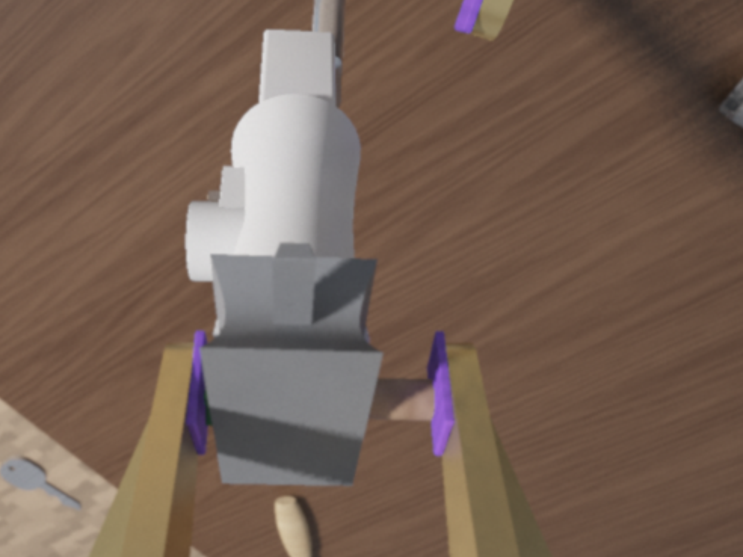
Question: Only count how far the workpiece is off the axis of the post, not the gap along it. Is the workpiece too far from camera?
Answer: No

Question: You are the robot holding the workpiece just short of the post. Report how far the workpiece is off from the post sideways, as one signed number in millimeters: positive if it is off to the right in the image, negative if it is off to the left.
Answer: -5 mm

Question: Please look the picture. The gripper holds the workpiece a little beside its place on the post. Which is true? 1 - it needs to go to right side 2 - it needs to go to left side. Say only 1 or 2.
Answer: 1

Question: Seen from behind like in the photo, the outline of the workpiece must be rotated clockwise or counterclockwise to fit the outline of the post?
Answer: counterclockwise

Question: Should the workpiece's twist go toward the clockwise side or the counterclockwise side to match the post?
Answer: counterclockwise

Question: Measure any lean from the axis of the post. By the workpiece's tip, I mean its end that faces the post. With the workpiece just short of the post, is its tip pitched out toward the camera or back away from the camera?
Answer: Back away from the camera

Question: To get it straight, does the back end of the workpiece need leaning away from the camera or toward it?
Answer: Away from the camera

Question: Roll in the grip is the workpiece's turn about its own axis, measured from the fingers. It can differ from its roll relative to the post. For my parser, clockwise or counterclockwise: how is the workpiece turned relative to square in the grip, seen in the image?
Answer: clockwise

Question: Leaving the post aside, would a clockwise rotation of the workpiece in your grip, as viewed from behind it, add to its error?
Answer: Yes

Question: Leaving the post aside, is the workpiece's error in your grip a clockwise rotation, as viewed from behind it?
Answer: Yes

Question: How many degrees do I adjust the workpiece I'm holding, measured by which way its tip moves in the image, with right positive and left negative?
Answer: 2°

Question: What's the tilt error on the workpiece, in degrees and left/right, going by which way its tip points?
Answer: 2° left

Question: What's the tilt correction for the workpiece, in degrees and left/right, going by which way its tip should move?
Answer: 2° right
